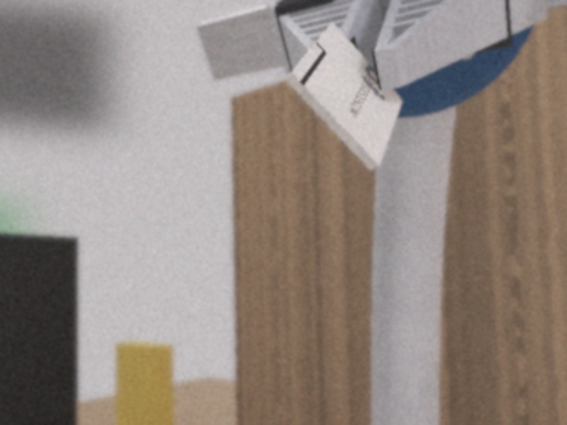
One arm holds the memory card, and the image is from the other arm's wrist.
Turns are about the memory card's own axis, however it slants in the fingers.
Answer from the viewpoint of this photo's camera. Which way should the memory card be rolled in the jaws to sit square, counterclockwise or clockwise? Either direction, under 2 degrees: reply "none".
clockwise
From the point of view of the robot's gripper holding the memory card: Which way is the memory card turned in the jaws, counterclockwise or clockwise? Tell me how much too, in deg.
30 degrees clockwise
